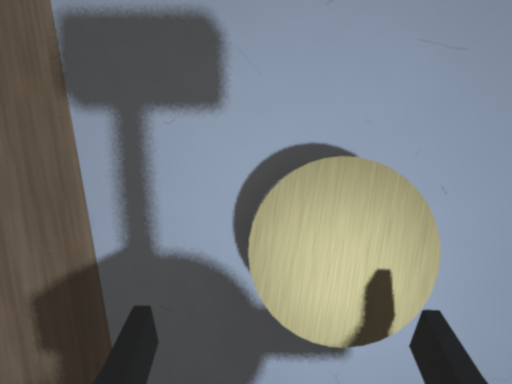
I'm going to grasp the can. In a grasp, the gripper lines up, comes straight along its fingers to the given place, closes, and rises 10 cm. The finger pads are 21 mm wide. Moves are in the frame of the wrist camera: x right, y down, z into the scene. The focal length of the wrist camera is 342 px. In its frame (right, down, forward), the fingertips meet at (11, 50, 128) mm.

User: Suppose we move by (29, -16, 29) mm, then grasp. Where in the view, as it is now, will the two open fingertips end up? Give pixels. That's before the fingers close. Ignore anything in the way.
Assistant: (237, 265) and (449, 268)

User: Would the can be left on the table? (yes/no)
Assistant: no

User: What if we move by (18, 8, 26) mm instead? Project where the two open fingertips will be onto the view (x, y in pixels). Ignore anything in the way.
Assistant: (211, 320) and (428, 323)

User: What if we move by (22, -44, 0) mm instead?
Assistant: (213, 208) and (474, 211)

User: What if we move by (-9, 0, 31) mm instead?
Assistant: (155, 299) and (364, 302)
